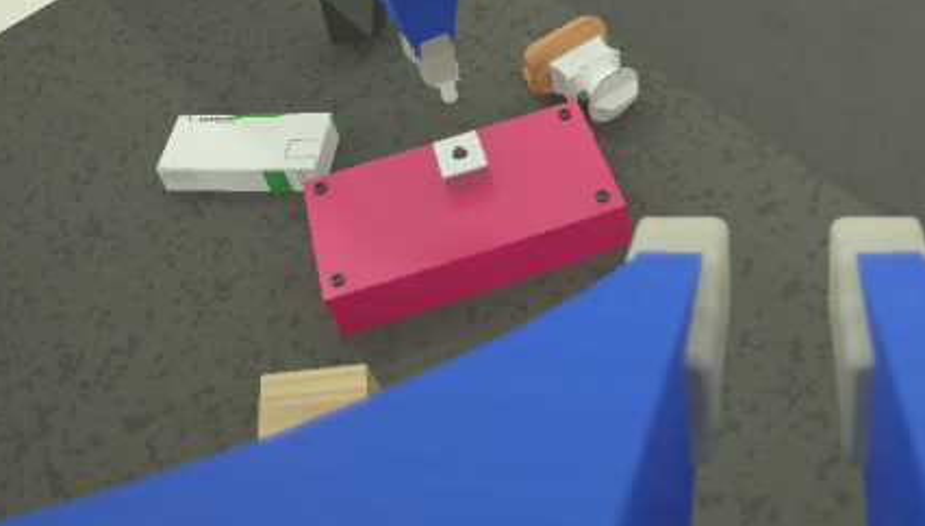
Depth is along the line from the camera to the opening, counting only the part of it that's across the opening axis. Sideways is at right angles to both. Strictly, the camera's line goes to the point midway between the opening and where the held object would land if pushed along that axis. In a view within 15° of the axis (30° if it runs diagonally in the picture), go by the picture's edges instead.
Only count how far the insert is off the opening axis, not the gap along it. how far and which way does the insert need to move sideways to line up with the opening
2 mm left
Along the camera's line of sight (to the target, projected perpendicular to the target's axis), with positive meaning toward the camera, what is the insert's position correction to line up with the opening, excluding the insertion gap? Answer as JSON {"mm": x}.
{"mm": -5}
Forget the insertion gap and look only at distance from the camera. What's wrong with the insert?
Too close to the camera.
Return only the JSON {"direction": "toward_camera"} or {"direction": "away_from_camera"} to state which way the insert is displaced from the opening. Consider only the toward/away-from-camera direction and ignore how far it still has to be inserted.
{"direction": "toward_camera"}
